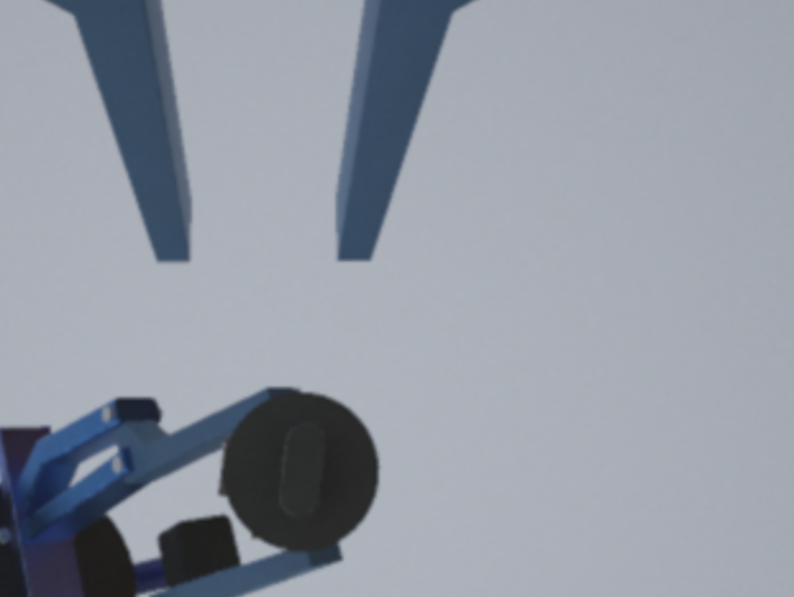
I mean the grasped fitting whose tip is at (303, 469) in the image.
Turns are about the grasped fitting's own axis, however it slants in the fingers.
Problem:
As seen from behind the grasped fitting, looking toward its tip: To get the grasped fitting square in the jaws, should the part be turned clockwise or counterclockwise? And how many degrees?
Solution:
20 degrees clockwise
